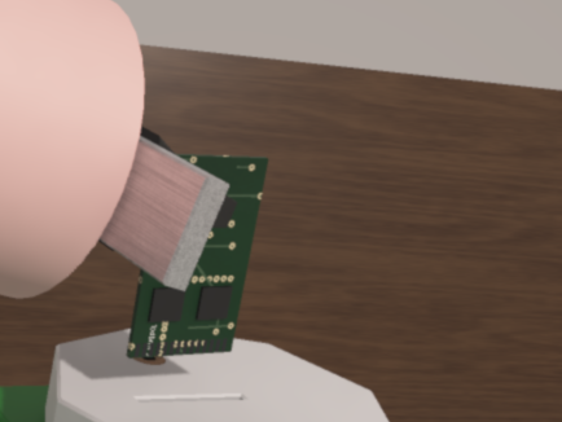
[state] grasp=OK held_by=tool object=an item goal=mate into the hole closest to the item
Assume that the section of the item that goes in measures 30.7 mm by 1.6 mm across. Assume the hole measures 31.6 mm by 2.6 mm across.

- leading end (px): [179, 354]
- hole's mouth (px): [192, 397]
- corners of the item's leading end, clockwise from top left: [126, 356], [227, 349], [231, 352], [129, 358]
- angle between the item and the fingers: 75°
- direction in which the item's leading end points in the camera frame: [-0.18, 0.91, 0.38]
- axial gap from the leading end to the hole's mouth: 11.8 mm
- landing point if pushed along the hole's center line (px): [170, 396]
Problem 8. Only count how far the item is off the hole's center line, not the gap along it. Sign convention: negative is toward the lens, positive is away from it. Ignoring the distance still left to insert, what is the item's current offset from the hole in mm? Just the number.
-2.0
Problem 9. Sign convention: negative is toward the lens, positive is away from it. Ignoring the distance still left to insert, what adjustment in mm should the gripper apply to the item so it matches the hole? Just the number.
2.0
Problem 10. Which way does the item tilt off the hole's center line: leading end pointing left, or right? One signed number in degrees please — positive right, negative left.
+2
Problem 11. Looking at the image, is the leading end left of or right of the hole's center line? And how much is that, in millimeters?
5.4 mm left
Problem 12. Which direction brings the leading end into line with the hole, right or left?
right
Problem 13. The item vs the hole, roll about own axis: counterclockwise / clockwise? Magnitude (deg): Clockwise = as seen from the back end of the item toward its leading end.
3° counterclockwise
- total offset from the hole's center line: 5.8 mm
